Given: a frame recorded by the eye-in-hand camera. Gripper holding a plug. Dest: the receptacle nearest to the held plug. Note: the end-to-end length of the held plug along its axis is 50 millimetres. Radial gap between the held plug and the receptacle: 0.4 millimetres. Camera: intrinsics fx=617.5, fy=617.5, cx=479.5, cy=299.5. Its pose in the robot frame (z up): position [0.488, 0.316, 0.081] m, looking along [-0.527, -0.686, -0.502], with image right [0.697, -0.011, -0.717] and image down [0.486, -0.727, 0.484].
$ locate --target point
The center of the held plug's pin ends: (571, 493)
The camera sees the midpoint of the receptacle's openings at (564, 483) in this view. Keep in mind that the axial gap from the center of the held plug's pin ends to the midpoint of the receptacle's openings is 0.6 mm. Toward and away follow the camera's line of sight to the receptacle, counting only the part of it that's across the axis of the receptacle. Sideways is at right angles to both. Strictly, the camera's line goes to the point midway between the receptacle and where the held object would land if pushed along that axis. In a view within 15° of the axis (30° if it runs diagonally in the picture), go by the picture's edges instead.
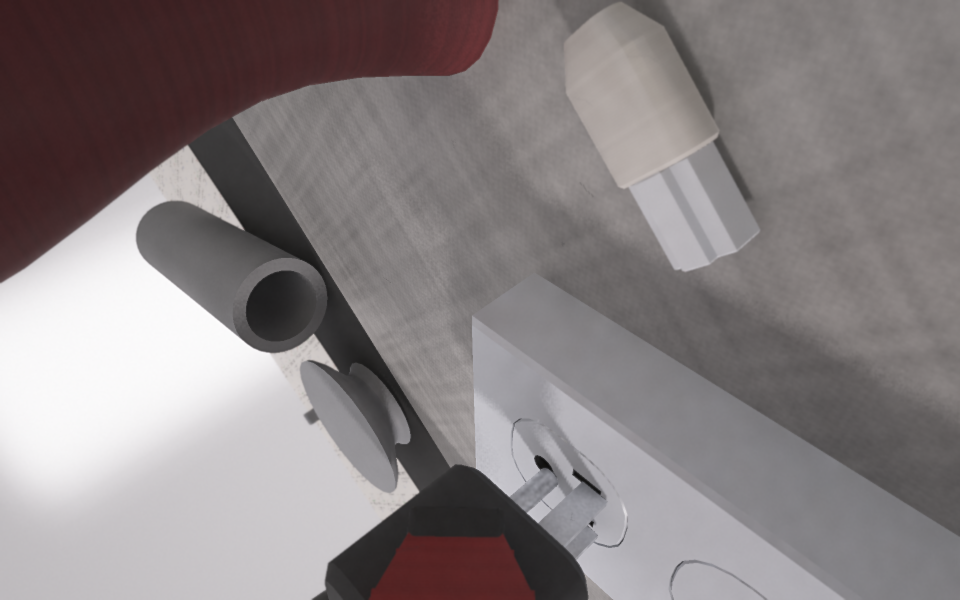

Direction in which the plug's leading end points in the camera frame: [0.72, -0.43, 0.54]
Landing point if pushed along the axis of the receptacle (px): (573, 491)
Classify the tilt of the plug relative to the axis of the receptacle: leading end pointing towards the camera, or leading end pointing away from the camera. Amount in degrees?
3.4° away
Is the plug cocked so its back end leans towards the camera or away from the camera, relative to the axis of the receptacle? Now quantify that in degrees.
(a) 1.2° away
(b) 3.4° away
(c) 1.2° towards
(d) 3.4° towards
d
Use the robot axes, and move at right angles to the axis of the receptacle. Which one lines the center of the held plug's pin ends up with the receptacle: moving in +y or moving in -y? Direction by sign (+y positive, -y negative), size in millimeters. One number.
0.3
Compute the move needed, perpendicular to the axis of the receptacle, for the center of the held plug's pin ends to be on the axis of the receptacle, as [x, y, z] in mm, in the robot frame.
[-2.6, 0.3, 0.0]
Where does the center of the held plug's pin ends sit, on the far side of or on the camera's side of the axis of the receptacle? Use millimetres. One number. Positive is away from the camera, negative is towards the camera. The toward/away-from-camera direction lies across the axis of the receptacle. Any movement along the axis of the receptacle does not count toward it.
-0.5
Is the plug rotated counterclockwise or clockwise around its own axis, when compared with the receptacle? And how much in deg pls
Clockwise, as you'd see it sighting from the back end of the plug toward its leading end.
0.7° counterclockwise
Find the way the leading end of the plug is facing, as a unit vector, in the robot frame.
[0.01, -0.07, -1.00]
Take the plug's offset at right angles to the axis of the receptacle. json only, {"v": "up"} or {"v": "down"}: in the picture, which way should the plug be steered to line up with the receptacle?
{"v": "up"}
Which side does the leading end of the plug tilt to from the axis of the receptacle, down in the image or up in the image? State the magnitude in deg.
1.6° down
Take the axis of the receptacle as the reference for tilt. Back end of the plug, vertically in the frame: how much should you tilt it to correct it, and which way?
1.6°, down
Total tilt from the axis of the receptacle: 3.8°
